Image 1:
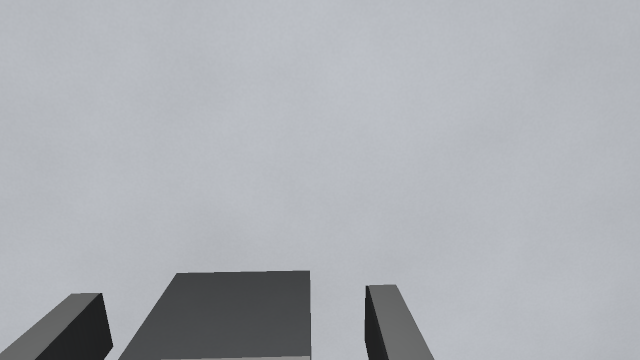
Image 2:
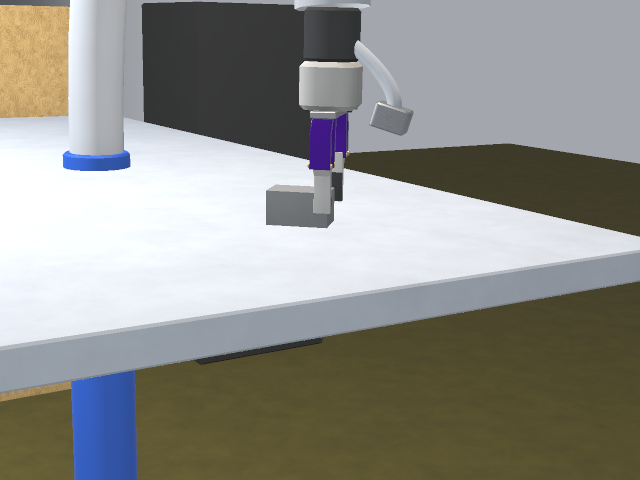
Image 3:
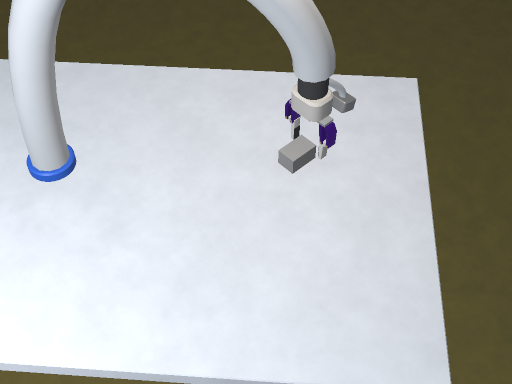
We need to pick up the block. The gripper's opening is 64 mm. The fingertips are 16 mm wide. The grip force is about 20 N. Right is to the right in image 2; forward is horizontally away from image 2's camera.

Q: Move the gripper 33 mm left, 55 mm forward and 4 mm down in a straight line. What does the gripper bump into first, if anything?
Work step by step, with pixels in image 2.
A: Path of the gripper's tip: [328, 206] to [296, 200]
Height above the table: 18 mm to 15 mm
After 19 mm, a finger hits the block at [321, 193].
Answer: The block
